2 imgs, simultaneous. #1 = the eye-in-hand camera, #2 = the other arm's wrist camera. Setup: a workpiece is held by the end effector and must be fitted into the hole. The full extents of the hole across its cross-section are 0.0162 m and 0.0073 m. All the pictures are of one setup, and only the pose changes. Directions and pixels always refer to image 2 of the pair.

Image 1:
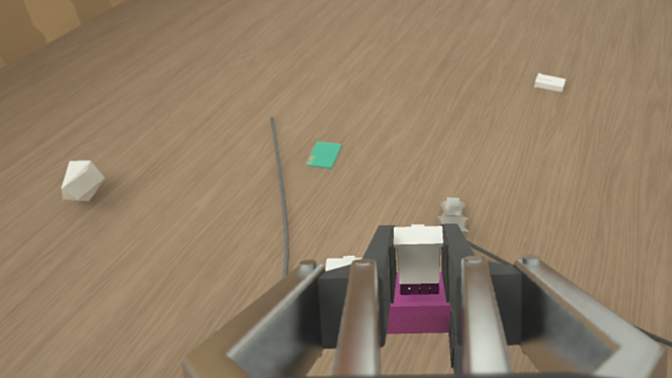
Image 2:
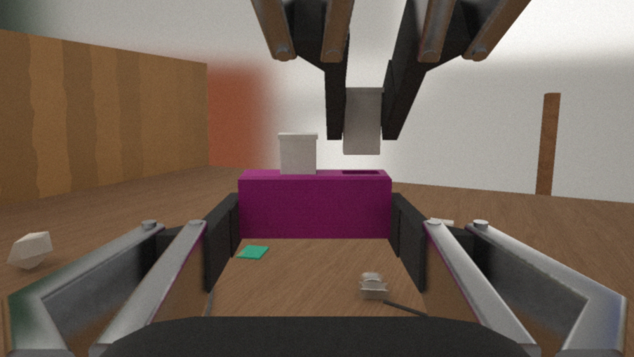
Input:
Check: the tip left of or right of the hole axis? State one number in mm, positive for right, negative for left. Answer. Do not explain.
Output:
0.0
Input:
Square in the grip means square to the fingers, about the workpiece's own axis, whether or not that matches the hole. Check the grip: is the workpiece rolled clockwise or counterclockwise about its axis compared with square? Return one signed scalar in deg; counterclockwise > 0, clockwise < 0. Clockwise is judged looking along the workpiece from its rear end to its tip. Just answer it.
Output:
0

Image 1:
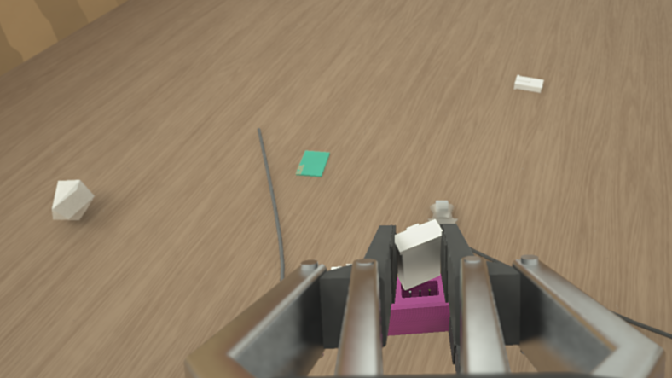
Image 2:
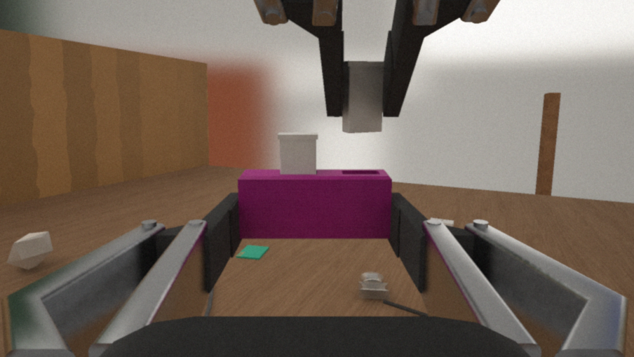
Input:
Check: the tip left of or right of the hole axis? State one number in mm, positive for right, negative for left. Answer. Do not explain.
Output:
0.2
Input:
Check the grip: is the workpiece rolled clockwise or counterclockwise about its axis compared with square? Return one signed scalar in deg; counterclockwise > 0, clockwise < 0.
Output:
24

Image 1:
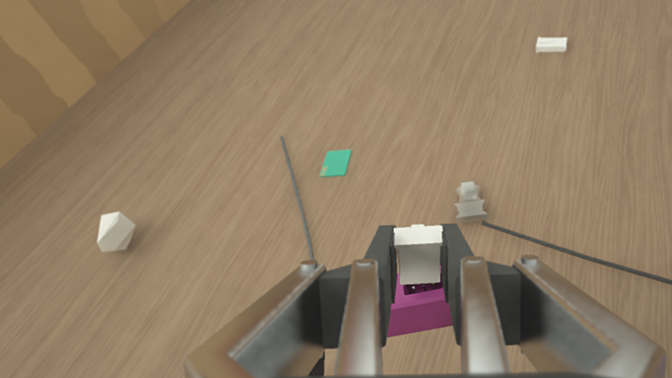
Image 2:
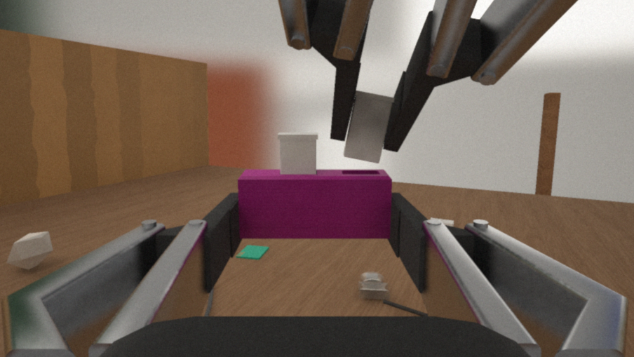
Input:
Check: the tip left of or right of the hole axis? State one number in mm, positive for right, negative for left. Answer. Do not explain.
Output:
0.0
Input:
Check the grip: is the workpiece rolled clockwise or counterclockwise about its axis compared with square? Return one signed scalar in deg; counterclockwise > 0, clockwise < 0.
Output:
2

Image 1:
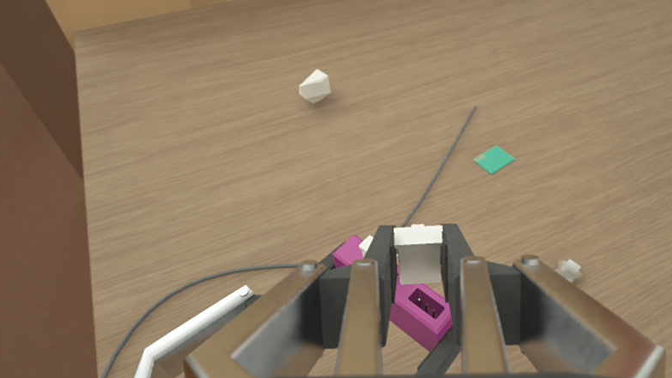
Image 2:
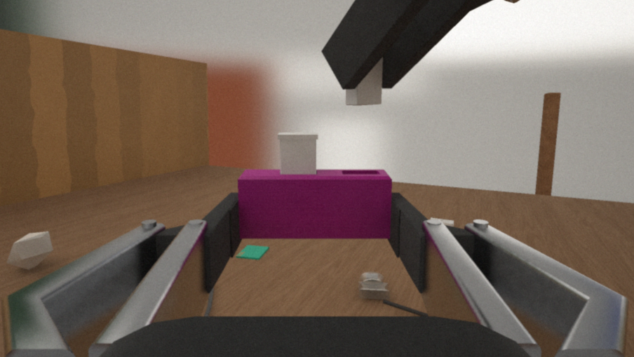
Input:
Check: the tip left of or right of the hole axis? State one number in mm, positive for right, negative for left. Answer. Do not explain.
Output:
0.7
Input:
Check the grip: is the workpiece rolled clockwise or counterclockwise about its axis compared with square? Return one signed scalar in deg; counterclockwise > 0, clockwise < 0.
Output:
2

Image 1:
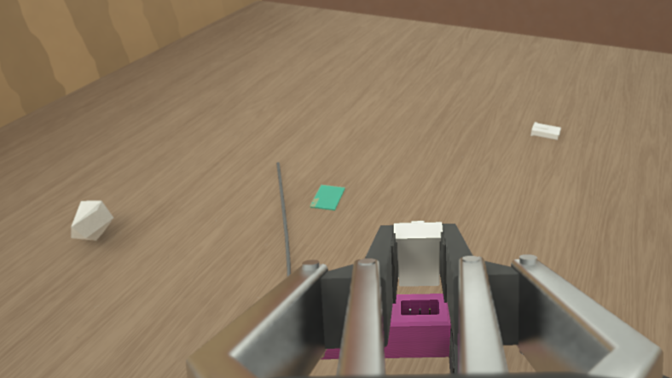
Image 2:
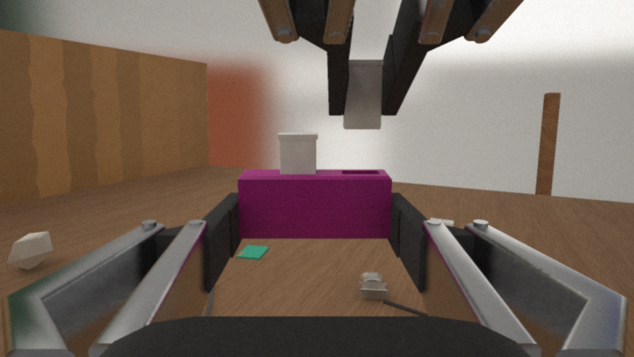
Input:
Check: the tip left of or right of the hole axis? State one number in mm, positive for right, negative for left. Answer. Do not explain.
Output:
0.0
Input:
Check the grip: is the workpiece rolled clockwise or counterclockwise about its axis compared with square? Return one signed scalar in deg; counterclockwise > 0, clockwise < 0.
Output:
0
